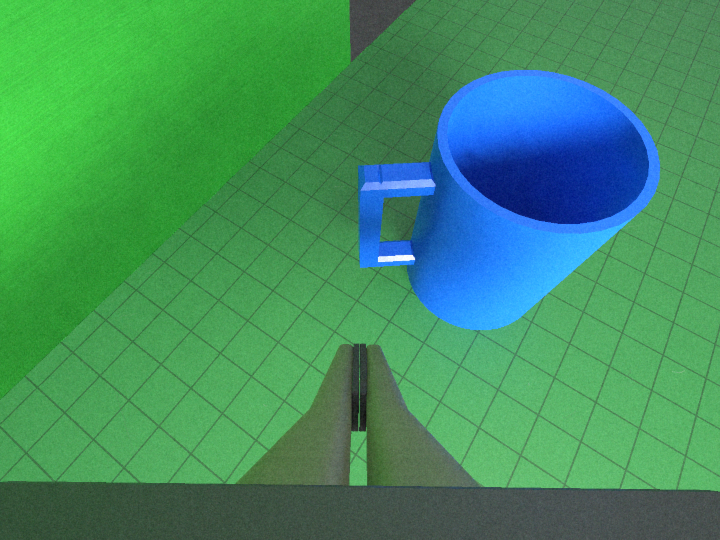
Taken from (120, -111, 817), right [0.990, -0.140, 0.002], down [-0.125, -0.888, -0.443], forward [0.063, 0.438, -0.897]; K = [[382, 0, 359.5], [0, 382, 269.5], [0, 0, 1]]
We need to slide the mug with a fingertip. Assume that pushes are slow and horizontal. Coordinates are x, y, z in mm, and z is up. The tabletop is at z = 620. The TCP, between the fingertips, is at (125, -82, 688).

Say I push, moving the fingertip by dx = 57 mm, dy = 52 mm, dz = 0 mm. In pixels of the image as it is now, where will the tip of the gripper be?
(481, 213)

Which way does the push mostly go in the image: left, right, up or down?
up

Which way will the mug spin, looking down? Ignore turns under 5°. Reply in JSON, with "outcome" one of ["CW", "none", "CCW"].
{"outcome": "none"}
